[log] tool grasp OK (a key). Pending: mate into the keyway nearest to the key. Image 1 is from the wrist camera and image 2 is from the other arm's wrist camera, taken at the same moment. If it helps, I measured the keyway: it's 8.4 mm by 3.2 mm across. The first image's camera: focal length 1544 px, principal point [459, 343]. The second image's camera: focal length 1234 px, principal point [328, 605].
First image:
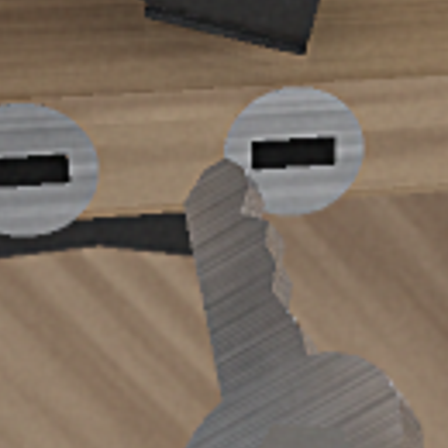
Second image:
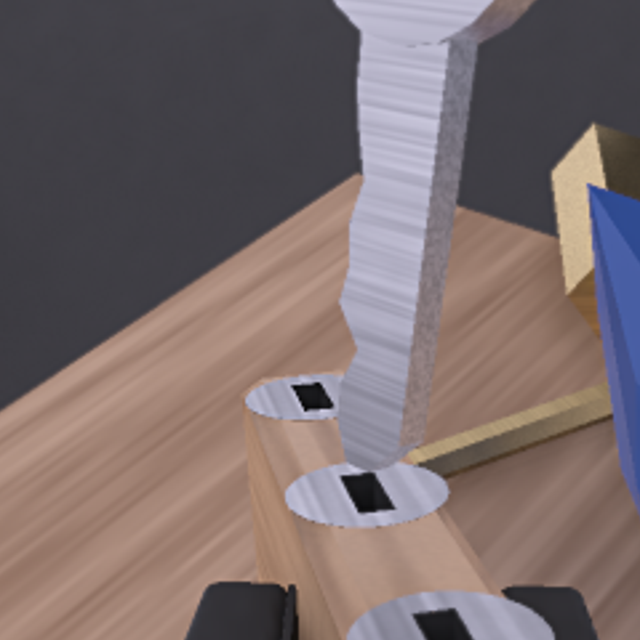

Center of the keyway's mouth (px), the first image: [294, 152]
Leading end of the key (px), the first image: [223, 173]
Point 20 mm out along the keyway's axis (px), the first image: [333, 251]
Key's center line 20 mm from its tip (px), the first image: [255, 308]
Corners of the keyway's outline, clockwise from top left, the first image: [251, 140], [336, 135], [336, 164], [252, 170]
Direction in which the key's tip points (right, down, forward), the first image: [-0.24, -0.65, 0.72]
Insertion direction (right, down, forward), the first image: [-0.26, -0.54, 0.80]
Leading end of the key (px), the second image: [369, 464]
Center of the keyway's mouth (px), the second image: [366, 492]
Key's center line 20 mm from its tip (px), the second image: [400, 198]
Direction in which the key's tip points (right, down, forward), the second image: [-0.09, 0.88, 0.46]
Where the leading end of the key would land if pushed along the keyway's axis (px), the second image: [371, 532]
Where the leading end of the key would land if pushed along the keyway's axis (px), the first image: [215, 146]
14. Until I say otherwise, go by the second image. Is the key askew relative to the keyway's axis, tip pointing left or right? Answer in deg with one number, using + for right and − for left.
-8
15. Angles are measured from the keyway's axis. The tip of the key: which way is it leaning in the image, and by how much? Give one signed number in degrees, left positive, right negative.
8°
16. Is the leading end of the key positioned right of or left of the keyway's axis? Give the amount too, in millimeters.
0.3 mm right
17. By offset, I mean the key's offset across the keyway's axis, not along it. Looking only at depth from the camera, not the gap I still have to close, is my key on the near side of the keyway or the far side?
It's on the near side.
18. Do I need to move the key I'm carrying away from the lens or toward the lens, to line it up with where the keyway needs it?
I need to move it away from the lens.
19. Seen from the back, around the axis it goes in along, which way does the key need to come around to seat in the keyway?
Clockwise
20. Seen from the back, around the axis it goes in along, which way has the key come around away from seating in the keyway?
Counterclockwise
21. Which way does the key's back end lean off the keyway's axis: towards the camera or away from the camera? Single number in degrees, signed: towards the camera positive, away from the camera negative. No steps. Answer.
-1
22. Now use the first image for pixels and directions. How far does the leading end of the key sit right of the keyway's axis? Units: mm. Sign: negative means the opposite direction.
-7.1
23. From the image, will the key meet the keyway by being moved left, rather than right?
No
